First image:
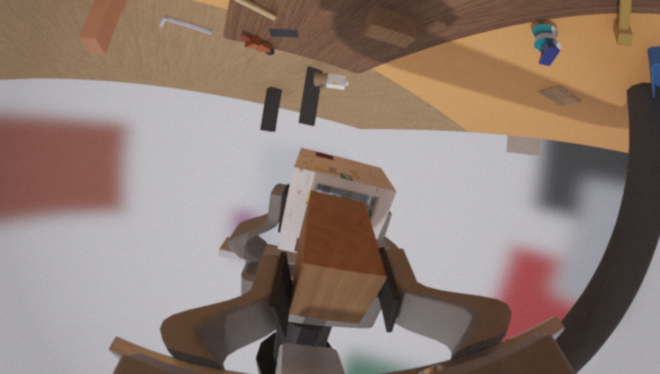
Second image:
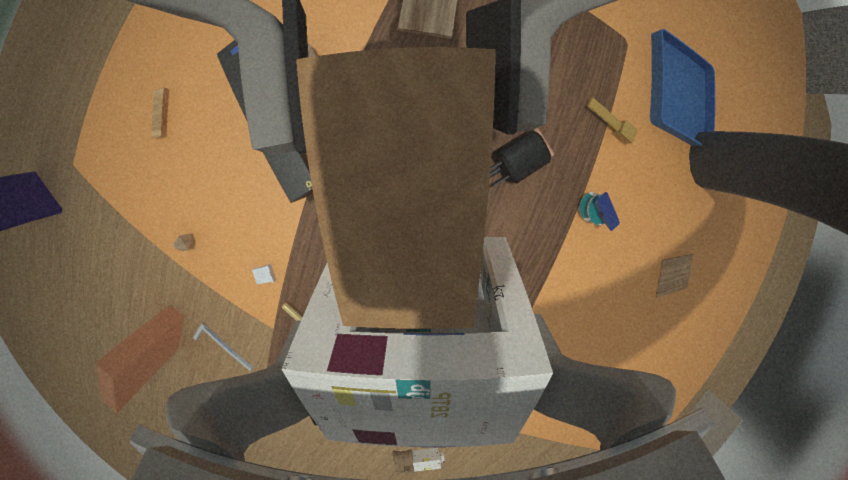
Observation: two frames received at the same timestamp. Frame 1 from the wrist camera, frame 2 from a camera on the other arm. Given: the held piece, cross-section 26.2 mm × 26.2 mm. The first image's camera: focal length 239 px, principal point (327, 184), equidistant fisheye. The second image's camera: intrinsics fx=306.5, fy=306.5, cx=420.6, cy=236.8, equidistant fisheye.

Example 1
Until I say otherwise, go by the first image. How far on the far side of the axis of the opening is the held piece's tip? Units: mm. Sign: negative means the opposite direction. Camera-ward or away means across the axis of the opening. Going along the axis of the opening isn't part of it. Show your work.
The first image: leading end at (330, 219), opening at (340, 218)
The second image: leading end at (410, 286), opening at (429, 282)
Let g be the gap along the axis, d the offset away from the first image's camera, and s the offset to the right in the first image
s ≈ -4.6 mm
In the first image it looks 0.0 mm out along the axis: 0.52 g + 0.85 d + 0.03 s = 0.0
In the second image it looks -0.8 mm out along the axis: 0.77 g - 0.6 d + 0.21 s = -0.8
Solving: g = 0.2 mm, d = 0.0 mm
Final answer: 0.0
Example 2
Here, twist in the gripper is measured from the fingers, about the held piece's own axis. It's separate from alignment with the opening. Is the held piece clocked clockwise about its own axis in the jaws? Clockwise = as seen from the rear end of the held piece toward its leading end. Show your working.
Across its leading end, its midline runs from (304, 214) to (356, 225)
Square in the fingers, that would run from (304, 220) to (357, 218)
So it's rolled about 17° clockwise
Final answer: yes
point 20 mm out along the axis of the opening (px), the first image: (342, 243)
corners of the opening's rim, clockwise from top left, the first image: (317, 184), (378, 198), (359, 247), (304, 236)
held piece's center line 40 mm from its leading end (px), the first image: (333, 279)
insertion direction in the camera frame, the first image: [-0.01, -0.40, 0.92]
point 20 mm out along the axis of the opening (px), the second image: (428, 204)
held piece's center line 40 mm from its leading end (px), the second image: (402, 104)
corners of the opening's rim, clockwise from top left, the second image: (375, 247), (483, 247), (503, 328), (354, 328)
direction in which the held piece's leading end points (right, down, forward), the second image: [0.02, 0.86, 0.52]
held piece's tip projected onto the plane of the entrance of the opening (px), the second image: (410, 286)
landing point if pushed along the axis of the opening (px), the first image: (330, 219)
